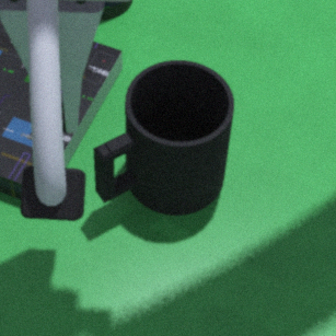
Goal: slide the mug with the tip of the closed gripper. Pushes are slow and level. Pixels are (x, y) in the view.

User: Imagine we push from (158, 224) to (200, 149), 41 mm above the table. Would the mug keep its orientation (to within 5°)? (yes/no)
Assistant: no
